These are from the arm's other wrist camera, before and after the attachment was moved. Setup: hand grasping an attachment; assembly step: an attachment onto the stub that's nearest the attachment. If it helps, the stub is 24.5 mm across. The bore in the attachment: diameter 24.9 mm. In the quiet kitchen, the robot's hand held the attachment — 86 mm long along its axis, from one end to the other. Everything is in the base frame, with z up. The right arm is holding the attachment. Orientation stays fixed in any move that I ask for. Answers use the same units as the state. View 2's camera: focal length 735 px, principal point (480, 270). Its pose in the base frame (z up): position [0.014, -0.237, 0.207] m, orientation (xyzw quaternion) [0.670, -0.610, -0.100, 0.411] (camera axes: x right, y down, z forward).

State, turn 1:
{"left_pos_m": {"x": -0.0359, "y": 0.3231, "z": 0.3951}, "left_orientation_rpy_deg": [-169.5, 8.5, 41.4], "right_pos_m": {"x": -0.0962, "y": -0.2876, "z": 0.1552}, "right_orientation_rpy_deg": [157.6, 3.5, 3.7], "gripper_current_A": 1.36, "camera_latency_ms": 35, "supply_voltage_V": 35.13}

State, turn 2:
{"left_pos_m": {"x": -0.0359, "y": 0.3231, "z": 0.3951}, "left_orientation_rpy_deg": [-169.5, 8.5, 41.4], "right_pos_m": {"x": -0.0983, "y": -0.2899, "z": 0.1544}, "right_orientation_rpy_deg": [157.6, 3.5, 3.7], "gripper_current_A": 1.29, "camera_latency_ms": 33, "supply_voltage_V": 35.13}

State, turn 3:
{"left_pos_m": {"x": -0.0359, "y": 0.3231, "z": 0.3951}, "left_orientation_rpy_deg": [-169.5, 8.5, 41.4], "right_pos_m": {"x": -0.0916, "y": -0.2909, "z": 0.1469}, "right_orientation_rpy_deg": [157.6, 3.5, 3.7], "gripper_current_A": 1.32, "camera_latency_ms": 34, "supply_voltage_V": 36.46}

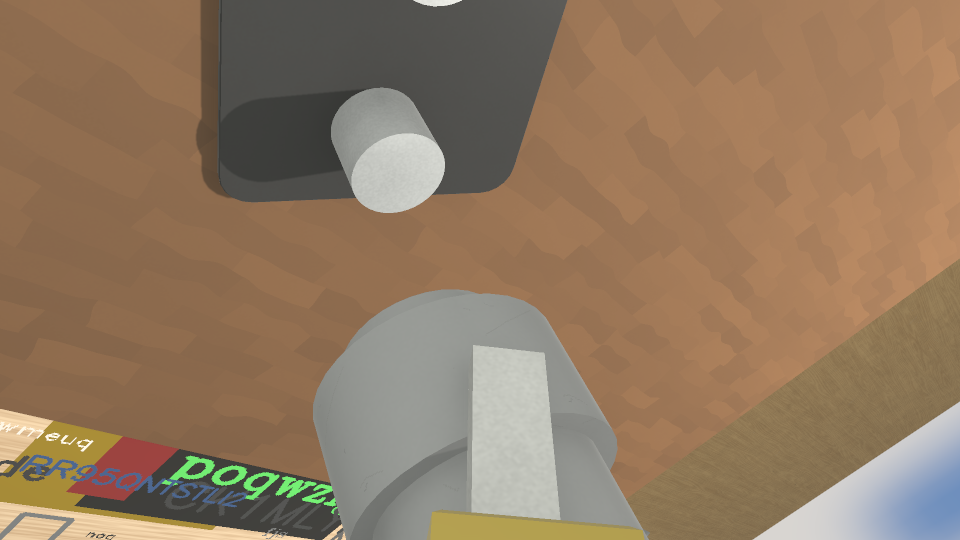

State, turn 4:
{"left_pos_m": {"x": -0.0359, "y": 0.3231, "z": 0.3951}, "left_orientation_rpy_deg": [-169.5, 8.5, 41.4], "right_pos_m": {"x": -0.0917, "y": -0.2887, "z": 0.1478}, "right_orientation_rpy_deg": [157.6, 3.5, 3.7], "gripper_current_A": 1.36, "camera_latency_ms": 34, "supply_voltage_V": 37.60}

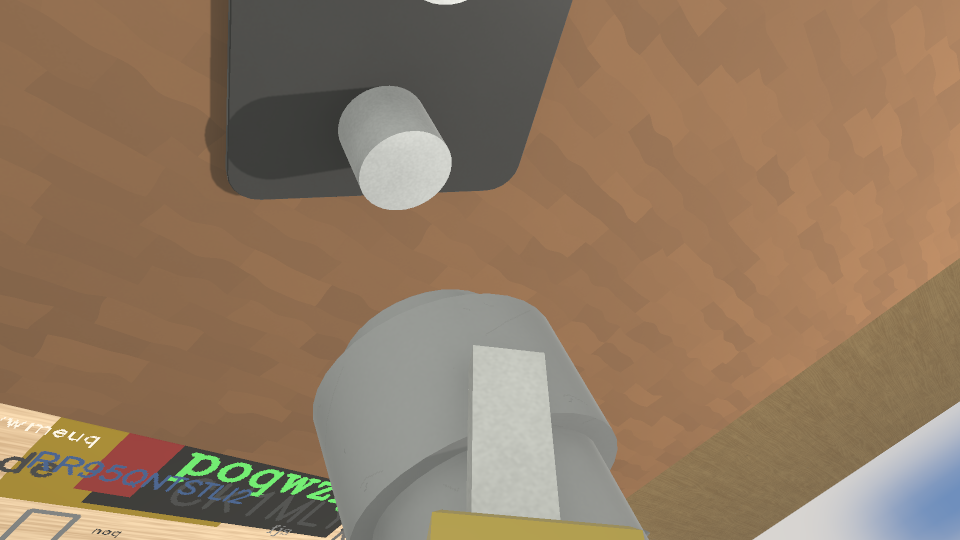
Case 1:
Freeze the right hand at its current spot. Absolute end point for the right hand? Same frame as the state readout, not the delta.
{"x": -0.0917, "y": -0.2887, "z": 0.1478}
